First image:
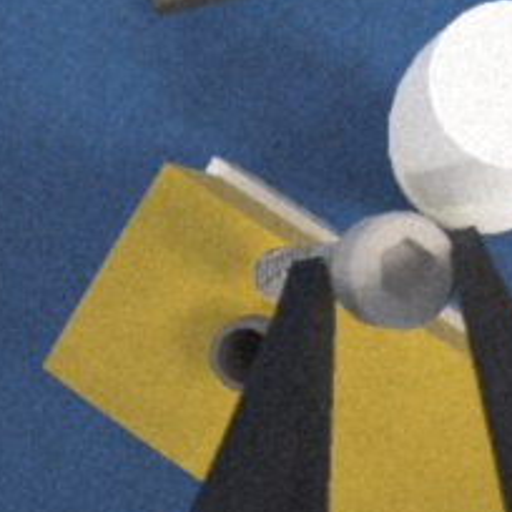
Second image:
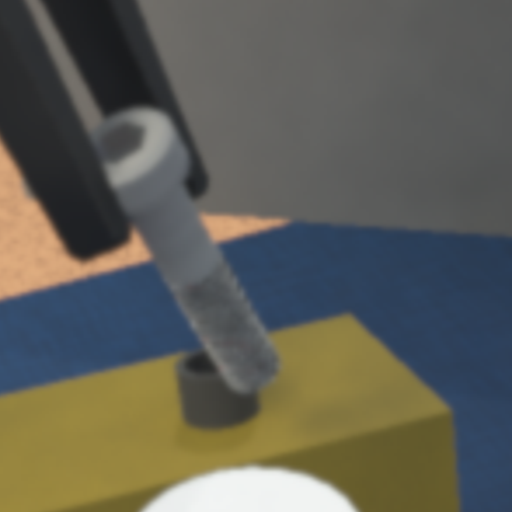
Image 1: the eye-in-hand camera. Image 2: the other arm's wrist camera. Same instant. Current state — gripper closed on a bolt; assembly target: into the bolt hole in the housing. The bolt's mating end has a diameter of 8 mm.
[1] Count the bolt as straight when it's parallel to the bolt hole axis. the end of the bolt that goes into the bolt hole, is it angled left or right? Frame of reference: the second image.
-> right

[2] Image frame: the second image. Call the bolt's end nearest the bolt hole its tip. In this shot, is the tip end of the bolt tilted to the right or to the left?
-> It's tilted to the right.

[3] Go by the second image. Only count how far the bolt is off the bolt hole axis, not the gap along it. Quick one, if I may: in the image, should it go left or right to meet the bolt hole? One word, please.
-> left

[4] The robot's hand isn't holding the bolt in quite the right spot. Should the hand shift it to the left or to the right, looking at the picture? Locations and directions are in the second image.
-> It should shift it to the left.

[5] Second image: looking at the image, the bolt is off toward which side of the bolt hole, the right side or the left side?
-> the right side

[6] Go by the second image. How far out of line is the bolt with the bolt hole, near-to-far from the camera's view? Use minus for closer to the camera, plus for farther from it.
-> -12.8 mm

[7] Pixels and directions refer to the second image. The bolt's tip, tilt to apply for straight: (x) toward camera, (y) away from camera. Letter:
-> x

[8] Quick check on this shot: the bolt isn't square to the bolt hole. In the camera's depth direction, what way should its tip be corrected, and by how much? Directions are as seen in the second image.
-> Toward the camera, 23.1°
